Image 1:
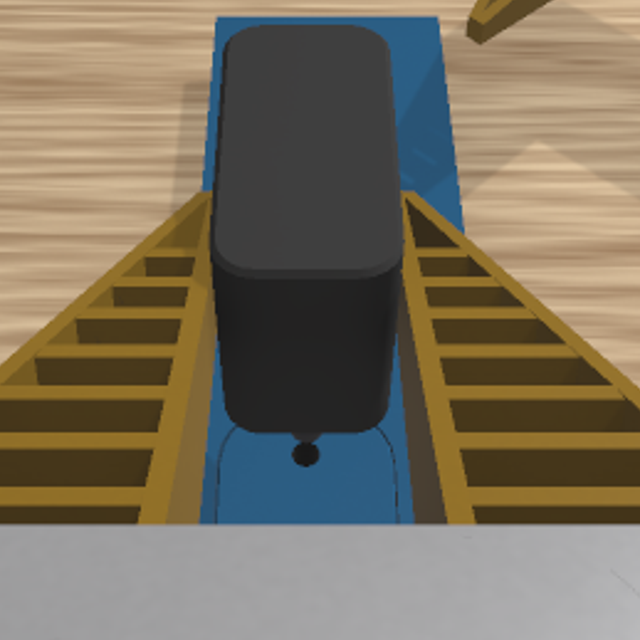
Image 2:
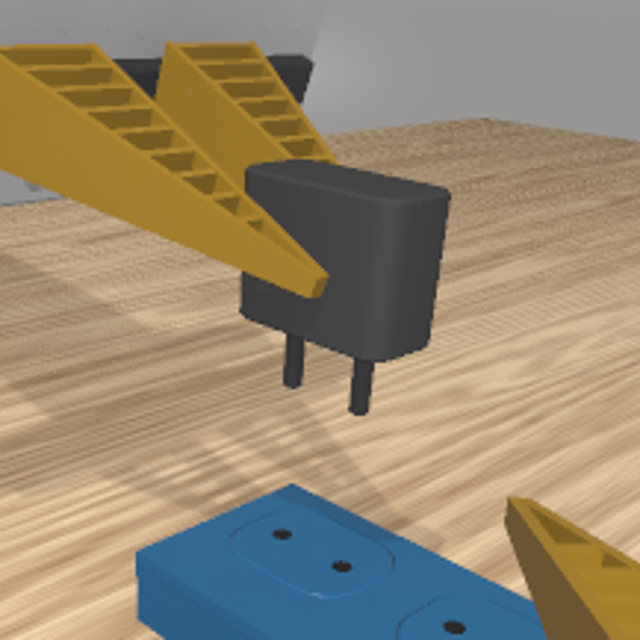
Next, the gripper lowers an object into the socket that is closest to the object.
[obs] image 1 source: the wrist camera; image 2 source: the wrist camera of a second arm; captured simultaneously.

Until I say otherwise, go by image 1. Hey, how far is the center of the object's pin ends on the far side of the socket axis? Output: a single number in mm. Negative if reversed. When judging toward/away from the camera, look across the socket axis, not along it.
-0.1

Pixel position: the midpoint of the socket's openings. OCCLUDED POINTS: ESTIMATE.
(305, 504)

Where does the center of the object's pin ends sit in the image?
(306, 372)

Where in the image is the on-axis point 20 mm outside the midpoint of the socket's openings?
(306, 440)

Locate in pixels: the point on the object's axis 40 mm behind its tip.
(306, 169)

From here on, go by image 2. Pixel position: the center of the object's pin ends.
(324, 399)

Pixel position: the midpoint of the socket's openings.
(311, 550)

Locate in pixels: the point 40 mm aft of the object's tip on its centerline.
(342, 206)

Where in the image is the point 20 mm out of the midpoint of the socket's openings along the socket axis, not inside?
(318, 474)

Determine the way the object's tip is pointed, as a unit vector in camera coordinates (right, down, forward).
[-0.04, 0.86, 0.51]

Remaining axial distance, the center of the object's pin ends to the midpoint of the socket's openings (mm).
38.1 mm

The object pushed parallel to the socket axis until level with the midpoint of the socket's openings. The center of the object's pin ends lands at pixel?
(311, 549)

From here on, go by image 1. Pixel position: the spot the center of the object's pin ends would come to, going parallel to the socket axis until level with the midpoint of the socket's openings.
(306, 505)

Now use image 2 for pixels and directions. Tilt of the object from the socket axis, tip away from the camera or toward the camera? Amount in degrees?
0 degrees
